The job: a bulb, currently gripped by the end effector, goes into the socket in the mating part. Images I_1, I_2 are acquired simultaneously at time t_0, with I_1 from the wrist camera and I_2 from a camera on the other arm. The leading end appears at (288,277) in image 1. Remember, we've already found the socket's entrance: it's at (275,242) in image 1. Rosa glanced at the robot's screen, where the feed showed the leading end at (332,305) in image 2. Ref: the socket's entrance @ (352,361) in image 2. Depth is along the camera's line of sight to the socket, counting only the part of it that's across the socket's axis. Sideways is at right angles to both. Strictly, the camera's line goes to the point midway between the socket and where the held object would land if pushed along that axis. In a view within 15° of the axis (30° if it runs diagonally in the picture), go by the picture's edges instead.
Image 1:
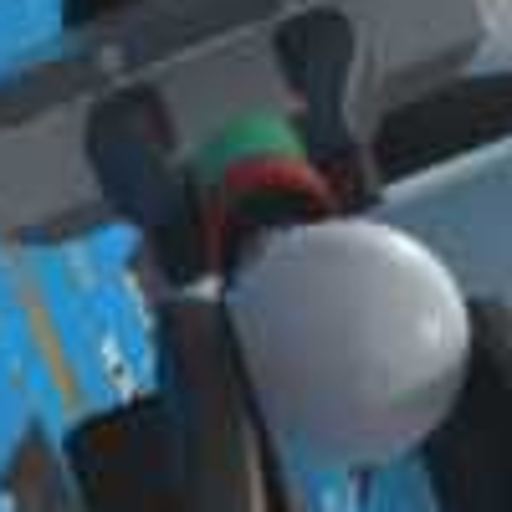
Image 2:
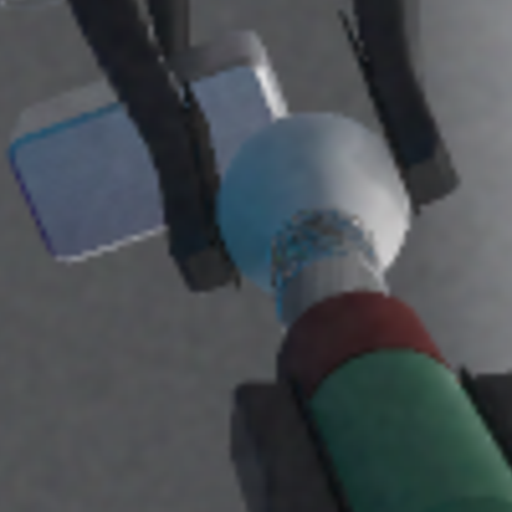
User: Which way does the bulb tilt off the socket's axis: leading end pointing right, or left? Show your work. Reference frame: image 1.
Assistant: Leading end at (288,277)
30 mm back along its center line: (355,358)
If it were straight, that would be at (315,359)
The difference has a component of 41.0 px right
At about 11.26 px/mm, that's 41.0 / 11.26 = 3.6 mm
Its back end leans asin(3.6 / 30) = 7° that way, so its leading end points left
Final answer: Left
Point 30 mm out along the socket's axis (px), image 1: (299,314)
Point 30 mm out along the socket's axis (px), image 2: (296,248)
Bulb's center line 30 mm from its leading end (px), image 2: (310,193)
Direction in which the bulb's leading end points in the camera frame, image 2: [-0.11, 0.28, -0.95]
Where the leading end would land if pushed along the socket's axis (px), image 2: (353,347)
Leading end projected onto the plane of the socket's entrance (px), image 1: (280,254)
